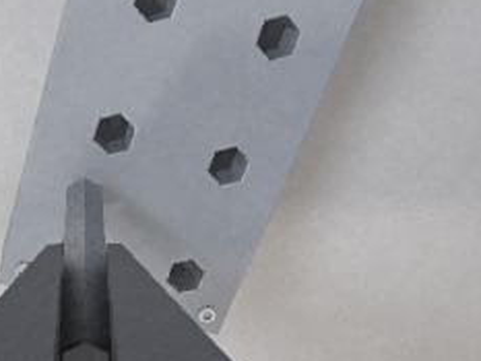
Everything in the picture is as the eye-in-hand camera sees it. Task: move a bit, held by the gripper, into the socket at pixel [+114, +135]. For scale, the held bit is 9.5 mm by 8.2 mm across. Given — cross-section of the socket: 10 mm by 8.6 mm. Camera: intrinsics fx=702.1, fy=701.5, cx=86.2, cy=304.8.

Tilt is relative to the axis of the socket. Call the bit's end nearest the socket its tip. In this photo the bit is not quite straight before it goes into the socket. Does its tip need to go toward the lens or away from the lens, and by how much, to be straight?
Away from the lens, 3.5°
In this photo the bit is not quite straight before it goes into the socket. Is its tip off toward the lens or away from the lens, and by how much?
Toward the lens, 3.5°
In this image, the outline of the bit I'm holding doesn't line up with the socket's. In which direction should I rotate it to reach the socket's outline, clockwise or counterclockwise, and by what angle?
Clockwise, 16.7°.
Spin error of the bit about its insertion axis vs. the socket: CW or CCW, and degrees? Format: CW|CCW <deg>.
CCW 16.7
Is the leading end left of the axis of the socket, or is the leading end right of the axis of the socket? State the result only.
Left
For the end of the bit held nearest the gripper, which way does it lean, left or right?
left
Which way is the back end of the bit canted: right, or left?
It's canted left.
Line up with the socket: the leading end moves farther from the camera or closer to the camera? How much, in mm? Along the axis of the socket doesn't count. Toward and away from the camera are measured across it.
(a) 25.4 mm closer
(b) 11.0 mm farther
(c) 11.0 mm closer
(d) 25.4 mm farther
c
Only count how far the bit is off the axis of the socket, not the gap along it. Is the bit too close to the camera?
No.
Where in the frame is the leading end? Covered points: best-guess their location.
[84, 195]
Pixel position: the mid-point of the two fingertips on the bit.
[84, 274]
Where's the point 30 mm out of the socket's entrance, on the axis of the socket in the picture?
[128, 173]
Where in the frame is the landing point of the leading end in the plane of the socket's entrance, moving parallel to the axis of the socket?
[83, 189]
